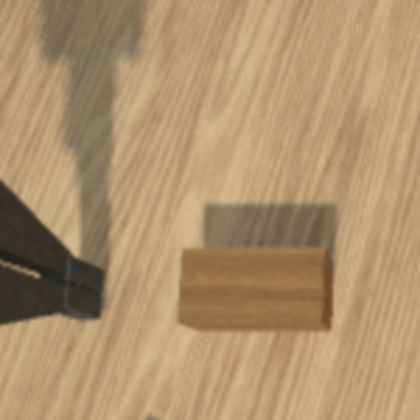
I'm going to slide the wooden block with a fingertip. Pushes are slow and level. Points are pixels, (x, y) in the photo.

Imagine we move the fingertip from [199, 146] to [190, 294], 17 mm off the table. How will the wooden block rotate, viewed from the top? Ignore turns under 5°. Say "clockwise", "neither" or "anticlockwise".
anticlockwise
